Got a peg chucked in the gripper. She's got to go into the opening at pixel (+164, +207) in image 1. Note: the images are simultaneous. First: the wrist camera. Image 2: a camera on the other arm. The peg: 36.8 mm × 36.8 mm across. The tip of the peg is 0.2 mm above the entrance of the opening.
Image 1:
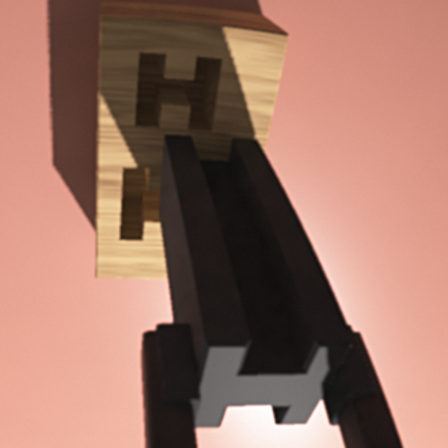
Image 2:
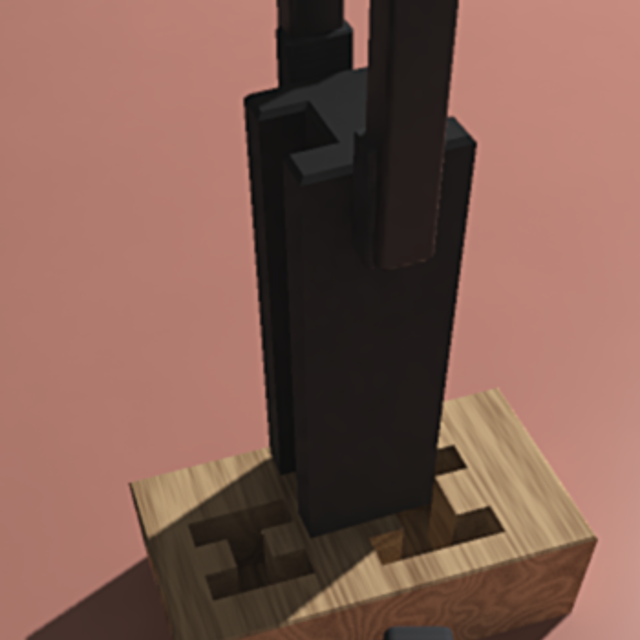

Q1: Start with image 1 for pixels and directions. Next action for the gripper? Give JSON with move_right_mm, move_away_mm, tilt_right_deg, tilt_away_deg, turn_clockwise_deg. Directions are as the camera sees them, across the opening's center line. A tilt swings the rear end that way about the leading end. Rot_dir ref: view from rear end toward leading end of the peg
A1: {"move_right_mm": -19.8, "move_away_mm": 11.2, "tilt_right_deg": 0, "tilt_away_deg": 0, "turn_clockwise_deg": 2}
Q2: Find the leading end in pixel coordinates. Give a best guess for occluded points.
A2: (206, 175)
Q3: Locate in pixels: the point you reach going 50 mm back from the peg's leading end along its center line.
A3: (229, 251)
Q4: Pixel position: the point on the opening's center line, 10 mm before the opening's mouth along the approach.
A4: (166, 220)
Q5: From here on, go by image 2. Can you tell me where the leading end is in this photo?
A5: (347, 480)
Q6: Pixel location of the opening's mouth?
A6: (419, 502)
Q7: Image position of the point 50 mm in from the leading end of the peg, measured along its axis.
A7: (350, 340)
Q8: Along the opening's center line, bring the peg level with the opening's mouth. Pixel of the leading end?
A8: (347, 480)
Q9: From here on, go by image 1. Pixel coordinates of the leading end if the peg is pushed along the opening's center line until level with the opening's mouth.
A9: (206, 175)
